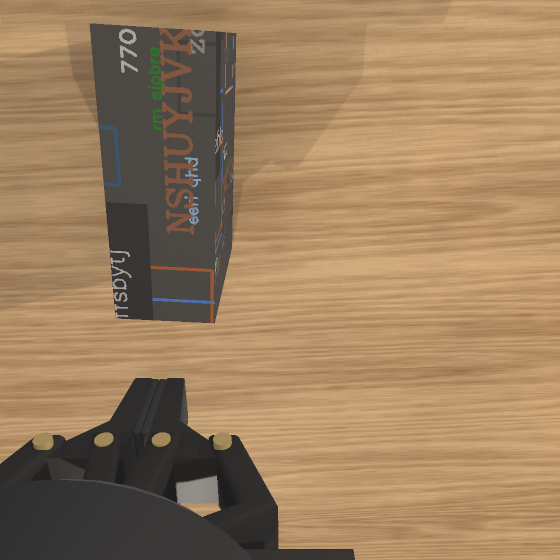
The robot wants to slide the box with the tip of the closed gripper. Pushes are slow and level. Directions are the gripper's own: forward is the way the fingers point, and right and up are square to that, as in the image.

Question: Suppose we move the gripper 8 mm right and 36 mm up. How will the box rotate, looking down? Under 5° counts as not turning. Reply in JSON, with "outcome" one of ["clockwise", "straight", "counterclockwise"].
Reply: {"outcome": "straight"}

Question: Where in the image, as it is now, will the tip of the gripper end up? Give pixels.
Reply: (176, 292)

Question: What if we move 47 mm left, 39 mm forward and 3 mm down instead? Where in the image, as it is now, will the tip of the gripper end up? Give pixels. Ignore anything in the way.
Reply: (60, 340)

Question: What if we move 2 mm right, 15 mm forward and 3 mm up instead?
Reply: (175, 361)
